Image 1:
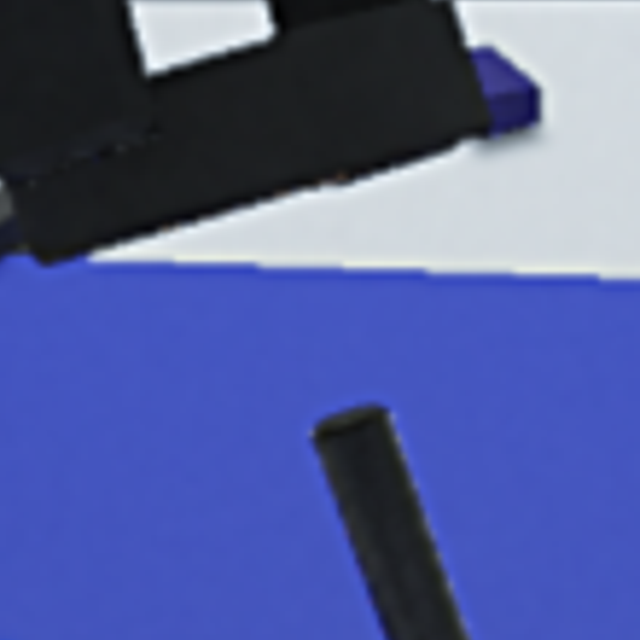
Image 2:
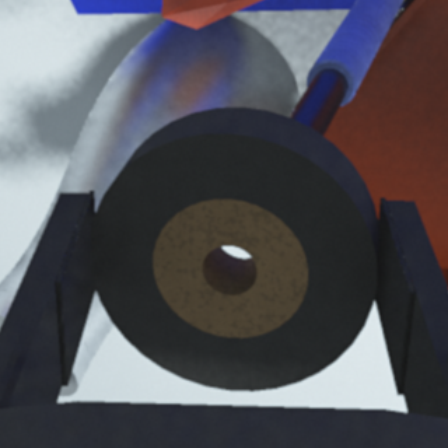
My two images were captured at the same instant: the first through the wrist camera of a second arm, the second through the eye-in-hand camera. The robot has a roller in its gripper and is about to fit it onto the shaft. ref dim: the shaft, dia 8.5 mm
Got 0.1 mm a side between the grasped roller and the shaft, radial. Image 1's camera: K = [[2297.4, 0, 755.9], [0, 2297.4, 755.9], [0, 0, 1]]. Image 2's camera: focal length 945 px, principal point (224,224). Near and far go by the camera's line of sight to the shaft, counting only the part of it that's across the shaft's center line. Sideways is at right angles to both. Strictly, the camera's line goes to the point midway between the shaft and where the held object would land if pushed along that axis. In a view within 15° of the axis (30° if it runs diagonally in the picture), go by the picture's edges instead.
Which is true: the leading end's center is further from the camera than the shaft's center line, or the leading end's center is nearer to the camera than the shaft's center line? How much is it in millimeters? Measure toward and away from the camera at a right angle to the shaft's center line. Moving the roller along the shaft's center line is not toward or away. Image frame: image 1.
0.0 mm
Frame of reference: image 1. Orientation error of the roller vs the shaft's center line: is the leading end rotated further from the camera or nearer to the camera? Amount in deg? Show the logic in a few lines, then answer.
If it were straight, the roller would be seen about 83° from end-on
It's seen about 91° from end-on
Its tail end leans 91 - 83 = 8° further from the camera, so its leading end points nearer to the camera
Answer: Nearer, 8 degrees
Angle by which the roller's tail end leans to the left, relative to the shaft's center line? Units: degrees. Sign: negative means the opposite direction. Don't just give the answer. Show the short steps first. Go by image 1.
Leading end at (269,200)
10 mm back along its center line: (234,96)
If it were straight, that would be at (232,97)
The difference has a component of 2.1 px to the right
At about 10.62 px/mm, that's 2.1 / 10.62 = 0.2 mm
Its tail end leans asin(0.2 / 10) = 1° that way, so its leading end points to the left
Answer: -1
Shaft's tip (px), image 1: (347,416)
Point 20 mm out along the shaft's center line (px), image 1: (276,222)
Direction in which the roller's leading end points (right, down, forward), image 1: [0.28, 0.92, 0.27]
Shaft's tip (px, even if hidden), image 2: (275,177)
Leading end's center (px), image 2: (242,234)
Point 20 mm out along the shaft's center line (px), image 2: (245,228)
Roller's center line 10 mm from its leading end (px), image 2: (232,262)
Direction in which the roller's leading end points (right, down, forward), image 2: [0.18, -0.43, 0.88]
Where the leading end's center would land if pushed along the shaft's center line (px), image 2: (275,178)
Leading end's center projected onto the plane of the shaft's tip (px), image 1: (347,415)
